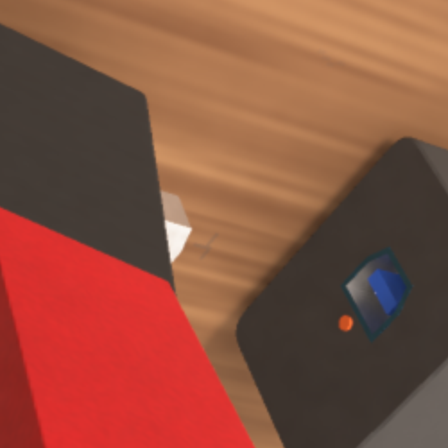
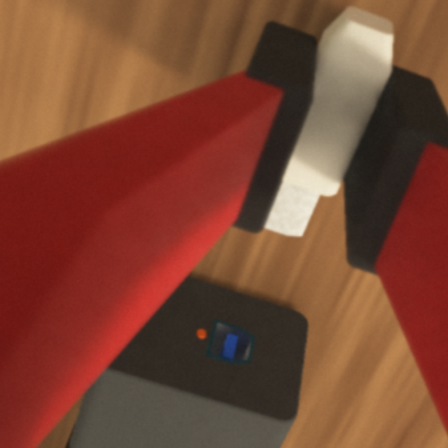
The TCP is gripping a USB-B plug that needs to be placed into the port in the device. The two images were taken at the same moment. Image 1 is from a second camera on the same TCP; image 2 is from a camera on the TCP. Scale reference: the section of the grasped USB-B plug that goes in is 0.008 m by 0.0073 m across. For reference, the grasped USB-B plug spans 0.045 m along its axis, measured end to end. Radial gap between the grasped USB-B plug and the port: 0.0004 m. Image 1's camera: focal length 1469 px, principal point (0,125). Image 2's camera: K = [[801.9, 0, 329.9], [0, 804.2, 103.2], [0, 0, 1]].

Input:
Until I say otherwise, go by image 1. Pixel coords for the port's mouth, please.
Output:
(377,290)

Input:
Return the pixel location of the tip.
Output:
(169,232)

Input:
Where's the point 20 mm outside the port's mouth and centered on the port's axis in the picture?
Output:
(265,260)

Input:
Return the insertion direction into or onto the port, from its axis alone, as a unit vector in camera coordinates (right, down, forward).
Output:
[0.84, 0.24, 0.49]

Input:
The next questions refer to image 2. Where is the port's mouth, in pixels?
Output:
(231,343)

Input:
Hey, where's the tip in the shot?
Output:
(284,222)

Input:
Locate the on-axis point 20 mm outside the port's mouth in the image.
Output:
(259,278)

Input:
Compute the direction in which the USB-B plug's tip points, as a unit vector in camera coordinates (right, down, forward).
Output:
[-0.34, 0.82, 0.46]

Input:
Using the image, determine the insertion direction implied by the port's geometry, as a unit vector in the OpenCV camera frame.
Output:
[-0.34, 0.80, 0.49]

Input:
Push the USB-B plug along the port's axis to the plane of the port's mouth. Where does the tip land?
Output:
(232,343)

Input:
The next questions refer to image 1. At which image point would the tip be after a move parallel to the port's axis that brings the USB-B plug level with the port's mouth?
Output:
(379,288)

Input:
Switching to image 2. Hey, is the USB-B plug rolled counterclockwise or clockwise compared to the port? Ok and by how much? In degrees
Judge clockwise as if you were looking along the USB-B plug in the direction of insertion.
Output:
Clockwise, 1 degree

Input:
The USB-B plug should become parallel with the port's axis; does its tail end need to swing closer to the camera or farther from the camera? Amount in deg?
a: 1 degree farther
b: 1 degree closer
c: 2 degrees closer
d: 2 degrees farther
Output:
c
